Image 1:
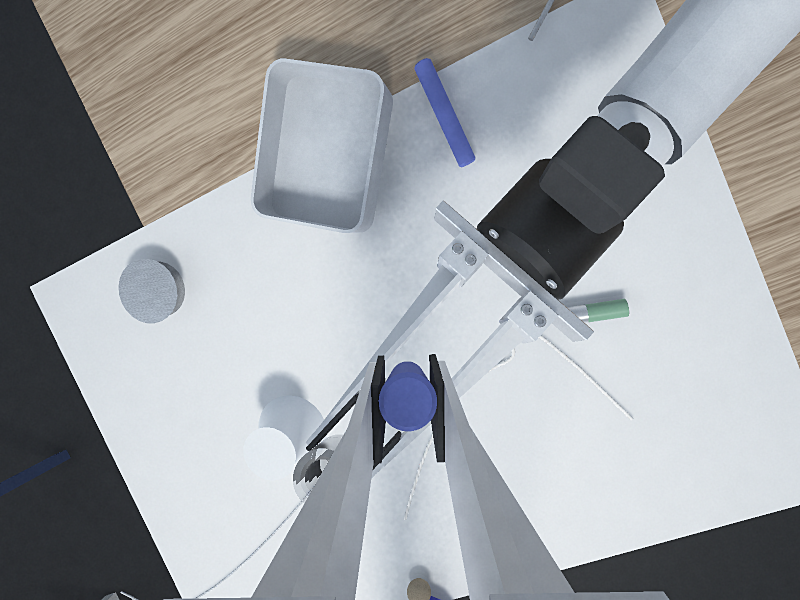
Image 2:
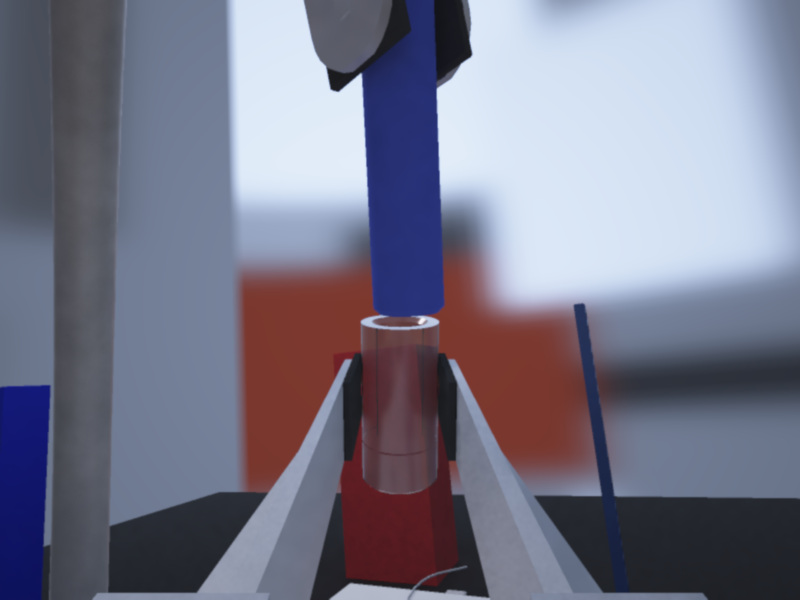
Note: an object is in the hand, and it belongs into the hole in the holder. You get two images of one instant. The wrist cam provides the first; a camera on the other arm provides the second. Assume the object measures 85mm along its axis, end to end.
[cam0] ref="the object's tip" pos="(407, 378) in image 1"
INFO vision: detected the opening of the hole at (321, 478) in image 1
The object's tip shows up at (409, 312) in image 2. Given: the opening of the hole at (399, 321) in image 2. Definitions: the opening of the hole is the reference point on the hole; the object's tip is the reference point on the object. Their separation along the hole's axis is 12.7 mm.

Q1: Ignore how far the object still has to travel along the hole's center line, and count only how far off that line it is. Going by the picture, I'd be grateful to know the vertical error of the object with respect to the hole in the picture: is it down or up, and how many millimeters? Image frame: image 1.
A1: Up, 42.5 mm

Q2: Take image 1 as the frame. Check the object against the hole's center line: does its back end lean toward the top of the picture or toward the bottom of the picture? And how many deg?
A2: down, 4°

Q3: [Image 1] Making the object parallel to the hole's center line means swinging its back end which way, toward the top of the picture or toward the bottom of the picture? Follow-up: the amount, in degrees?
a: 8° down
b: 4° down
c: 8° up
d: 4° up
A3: d
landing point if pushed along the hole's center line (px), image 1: (407, 378)
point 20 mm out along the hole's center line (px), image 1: (312, 489)
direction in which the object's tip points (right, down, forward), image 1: [0.01, 0.09, 1.00]
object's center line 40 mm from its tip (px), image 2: (400, 106)

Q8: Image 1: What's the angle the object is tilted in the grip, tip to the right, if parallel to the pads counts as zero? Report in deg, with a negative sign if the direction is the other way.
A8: 0
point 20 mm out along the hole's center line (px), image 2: (399, 258)

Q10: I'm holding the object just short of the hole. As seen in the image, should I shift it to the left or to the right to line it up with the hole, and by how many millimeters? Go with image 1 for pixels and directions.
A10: To the left, 36.9 mm
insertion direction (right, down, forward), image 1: [0.02, 0.16, 0.99]

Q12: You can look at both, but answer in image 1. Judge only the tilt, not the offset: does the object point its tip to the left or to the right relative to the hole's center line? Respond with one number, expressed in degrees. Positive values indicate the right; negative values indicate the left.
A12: 0
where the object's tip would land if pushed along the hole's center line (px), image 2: (408, 373)
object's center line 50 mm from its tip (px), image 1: (407, 389)

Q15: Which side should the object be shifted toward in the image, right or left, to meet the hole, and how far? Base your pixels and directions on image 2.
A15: Left, 2.3 mm

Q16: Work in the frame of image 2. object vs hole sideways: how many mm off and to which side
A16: 2.3 mm, right
